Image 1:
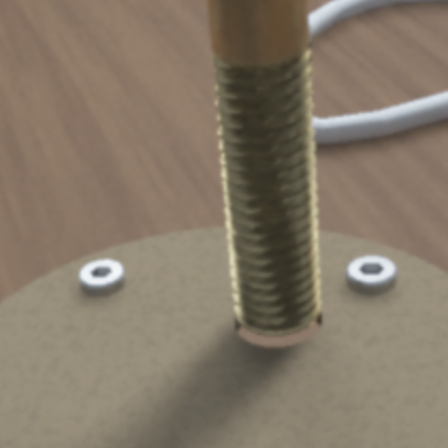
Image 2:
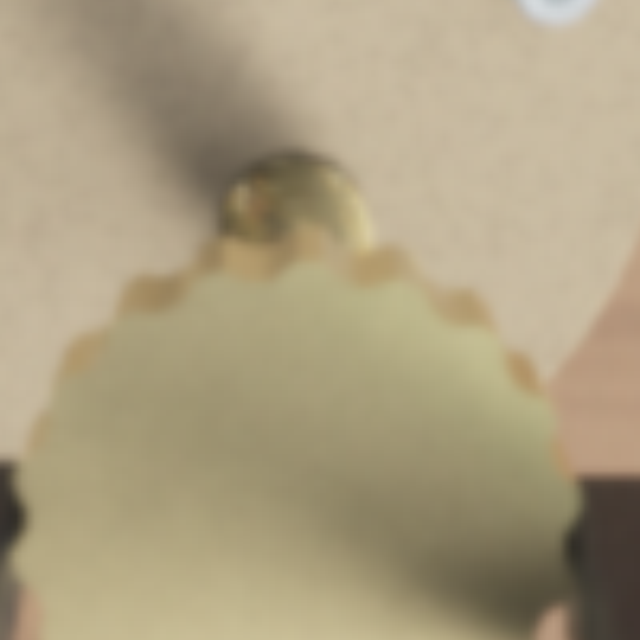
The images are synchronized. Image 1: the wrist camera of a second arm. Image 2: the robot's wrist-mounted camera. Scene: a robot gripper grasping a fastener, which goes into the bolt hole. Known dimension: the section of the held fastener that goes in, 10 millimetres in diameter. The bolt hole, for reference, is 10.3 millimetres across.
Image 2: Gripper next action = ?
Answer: It's lined up and straight, so push it straight in.
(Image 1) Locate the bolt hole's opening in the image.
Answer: (278,320)
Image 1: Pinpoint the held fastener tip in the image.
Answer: (277,313)
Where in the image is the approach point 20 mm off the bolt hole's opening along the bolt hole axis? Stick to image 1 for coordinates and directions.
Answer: (268,170)
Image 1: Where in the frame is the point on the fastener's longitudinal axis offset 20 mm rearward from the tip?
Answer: (268,161)
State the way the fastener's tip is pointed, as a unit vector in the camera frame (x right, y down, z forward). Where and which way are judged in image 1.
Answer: [0.15, 0.79, 0.59]
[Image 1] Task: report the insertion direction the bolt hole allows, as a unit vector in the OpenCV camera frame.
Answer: [0.15, 0.79, 0.59]
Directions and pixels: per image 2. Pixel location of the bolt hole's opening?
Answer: (294,225)
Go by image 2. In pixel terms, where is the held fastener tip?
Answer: (294,228)
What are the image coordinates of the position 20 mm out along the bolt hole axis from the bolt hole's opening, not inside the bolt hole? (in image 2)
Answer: (295,294)
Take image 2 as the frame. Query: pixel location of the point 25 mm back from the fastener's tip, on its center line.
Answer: (294,318)
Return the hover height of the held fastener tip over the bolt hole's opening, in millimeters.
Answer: 1
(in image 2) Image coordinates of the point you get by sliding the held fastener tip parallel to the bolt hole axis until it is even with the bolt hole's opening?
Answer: (294,225)
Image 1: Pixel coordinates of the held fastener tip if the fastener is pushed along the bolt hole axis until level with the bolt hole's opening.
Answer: (278,320)
